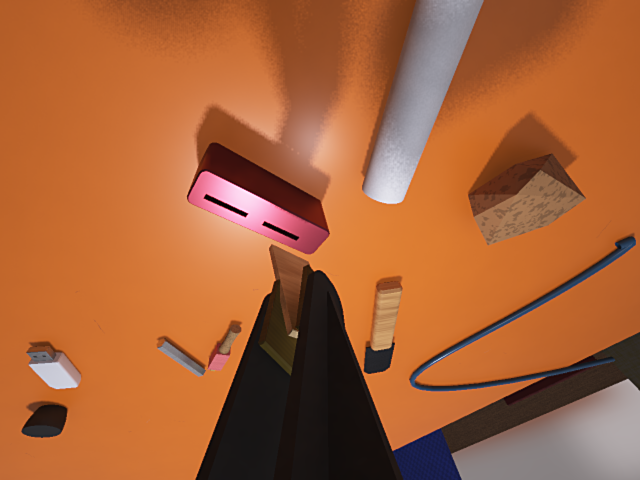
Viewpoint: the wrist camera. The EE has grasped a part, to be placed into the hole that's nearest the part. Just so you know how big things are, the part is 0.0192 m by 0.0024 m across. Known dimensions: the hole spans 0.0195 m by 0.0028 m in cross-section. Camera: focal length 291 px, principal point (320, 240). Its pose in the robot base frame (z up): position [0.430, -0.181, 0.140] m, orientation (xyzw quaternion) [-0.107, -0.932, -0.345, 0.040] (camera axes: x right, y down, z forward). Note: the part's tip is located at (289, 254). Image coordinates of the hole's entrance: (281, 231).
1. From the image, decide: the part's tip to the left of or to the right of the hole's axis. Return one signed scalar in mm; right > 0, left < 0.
3
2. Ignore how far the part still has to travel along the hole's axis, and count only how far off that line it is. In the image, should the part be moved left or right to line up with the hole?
Left
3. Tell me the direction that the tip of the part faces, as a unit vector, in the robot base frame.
[0.14, 0.16, -0.98]
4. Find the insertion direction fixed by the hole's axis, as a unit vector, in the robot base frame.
[0.00, 0.00, -1.00]
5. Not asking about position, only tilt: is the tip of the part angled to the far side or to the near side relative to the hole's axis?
Far side
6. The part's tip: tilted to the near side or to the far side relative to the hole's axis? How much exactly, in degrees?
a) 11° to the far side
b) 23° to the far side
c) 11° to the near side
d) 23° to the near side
a
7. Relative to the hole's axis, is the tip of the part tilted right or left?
Left
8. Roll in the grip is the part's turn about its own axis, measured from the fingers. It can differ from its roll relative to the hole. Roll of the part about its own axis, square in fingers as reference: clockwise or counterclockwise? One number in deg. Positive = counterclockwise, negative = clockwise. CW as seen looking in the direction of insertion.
21
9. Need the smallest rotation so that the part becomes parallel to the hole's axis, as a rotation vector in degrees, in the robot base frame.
[-9, 8, 0]
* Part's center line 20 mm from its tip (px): (298, 282)
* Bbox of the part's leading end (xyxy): [268, 243, 308, 265]
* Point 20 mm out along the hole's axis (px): (283, 259)
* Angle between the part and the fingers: 16°
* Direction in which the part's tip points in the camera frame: [-0.26, -0.47, 0.84]
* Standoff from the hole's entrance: 18 mm
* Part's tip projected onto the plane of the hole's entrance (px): (286, 229)
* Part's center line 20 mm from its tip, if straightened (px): (292, 290)
